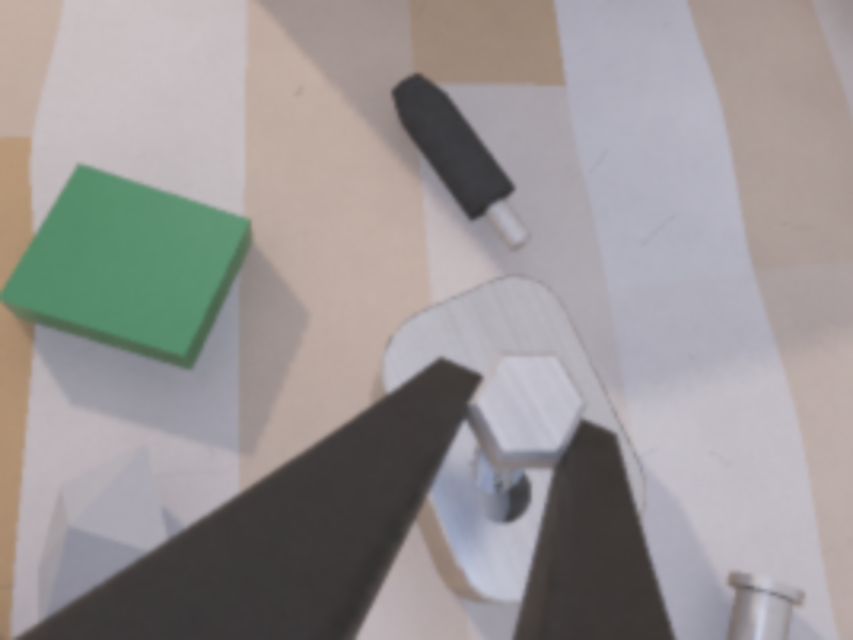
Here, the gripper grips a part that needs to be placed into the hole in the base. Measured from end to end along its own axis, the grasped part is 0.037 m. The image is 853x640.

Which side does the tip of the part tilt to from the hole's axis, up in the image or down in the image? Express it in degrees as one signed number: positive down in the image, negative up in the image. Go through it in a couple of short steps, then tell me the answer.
Tip at [495, 465]
30 mm back along its center line: [521, 417]
If it were straight, that would be at [536, 438]
The difference has a component of 20.1 px up in the image
At about 8.44 px/mm, that's 20.1 / 8.44 = 2.4 mm
Its rear end leans asin(2.4 / 30) = 5° that way, so its tip points down in the image
Final answer: +5

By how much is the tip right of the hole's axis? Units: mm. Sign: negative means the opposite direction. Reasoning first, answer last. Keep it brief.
Tip at [495, 465], hole at [504, 493]
Gap along the axis ≈ 19.4 mm
Pushed straight in, it lands at [475, 479]
Its miss has a component of 29.8 px left
Scale that way ≈ 5.95 px/mm
Offset = 29.8 / 5.95 = 5.0 mm
Final answer: -5.0

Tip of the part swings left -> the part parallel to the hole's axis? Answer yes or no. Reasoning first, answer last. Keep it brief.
Tip at [495, 465]
30 mm back along its center line: [521, 417]
If it were straight, that would be at [536, 438]
The difference has a component of 15.3 px left
At about 7.91 px/mm, that's 15.3 / 7.91 = 1.9 mm
Its rear end leans asin(1.9 / 30) = 4° that way, so its tip points right
Final answer: yes

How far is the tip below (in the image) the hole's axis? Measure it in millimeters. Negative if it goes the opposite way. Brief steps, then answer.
Tip at [495, 465], hole at [504, 493]
Gap along the axis ≈ 19.4 mm
Pushed straight in, it lands at [475, 479]
Its miss has a component of 13.5 px up in the image
Scale that way ≈ 6.46 px/mm
Offset = 13.5 / 6.46 = 2.1 mm
Final answer: -2.1

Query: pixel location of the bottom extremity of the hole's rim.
[502, 524]

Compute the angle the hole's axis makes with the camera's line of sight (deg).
11
